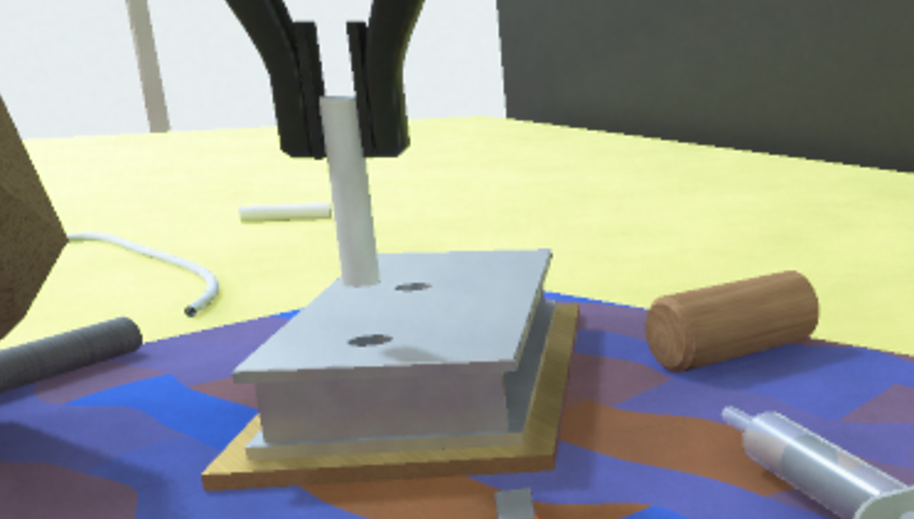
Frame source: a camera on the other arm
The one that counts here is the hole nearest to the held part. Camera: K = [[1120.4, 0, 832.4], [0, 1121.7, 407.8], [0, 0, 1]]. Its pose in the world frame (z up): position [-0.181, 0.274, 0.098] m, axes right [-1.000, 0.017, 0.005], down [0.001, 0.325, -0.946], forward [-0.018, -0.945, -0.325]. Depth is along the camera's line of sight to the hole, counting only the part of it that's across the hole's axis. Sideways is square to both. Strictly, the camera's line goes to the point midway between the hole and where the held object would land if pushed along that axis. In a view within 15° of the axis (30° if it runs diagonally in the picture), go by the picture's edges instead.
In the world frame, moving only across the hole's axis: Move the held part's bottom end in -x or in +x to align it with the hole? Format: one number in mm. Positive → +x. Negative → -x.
-0.2
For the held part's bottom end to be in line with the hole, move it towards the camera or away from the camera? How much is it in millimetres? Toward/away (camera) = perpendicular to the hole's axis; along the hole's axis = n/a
Can't tell exactly from this view: probably between 8.0 mm towards and 3.0 mm away. A closer look or another angle would help.
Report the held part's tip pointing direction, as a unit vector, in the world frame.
[0.02, -0.02, -1.00]
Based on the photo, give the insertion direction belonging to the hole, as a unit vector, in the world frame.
[0.00, 0.00, -1.00]
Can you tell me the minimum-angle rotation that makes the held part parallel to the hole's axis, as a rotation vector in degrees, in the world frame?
[1, 1, 0]
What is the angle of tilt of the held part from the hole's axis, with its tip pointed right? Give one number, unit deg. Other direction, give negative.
-0.7
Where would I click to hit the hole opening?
(370, 340)
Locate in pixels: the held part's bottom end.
(361, 282)
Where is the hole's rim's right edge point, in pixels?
(392, 338)
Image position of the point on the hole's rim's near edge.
(370, 345)
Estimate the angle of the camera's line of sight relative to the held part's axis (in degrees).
76.8
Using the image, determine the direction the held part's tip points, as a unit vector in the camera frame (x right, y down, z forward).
[-0.03, 0.94, 0.34]
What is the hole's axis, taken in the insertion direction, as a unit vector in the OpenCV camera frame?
[0.00, 0.95, 0.33]
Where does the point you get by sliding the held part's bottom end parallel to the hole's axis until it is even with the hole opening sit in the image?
(369, 340)
